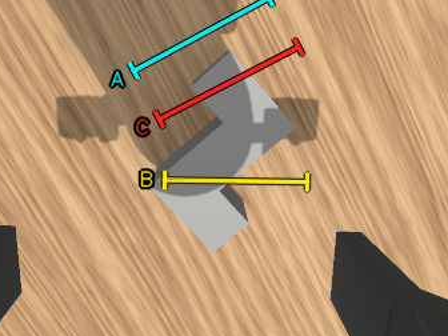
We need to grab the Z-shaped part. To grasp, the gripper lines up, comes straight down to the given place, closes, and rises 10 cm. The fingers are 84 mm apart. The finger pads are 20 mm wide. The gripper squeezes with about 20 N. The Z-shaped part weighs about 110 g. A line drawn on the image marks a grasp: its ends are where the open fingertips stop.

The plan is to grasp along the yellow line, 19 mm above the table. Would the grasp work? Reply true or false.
false
